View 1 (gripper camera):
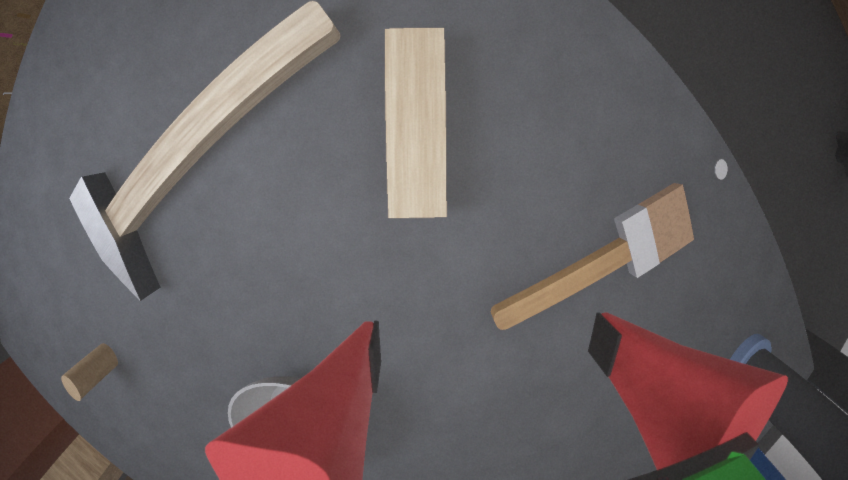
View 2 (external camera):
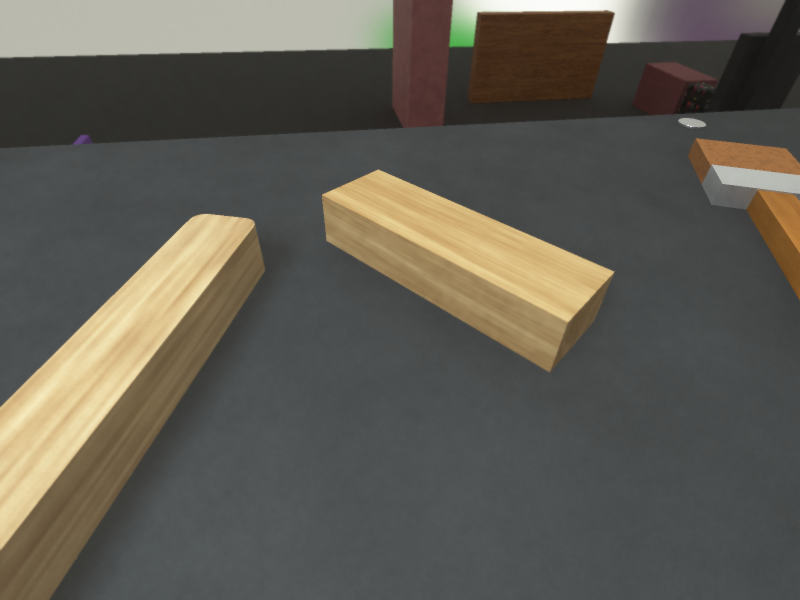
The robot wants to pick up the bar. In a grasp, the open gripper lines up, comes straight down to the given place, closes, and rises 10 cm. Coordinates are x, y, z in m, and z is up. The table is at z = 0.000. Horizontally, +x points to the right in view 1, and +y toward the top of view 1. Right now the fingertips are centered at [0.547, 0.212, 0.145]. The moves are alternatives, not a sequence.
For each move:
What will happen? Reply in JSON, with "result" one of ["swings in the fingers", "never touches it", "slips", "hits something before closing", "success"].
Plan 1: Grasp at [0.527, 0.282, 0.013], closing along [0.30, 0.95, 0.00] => {"result": "hits something before closing"}
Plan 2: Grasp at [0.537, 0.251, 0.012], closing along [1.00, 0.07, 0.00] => {"result": "success"}
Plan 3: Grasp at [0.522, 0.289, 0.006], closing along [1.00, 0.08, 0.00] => {"result": "success"}
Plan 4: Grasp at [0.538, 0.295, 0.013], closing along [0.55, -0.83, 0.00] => {"result": "hits something before closing"}
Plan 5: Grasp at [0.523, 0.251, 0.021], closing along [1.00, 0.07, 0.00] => {"result": "success"}
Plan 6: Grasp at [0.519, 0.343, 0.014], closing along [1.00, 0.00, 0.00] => {"result": "success"}
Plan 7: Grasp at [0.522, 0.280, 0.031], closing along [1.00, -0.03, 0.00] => {"result": "never touches it"}
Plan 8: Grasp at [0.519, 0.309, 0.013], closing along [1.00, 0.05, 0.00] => {"result": "success"}
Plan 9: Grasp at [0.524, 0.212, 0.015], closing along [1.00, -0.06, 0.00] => {"result": "never touches it"}
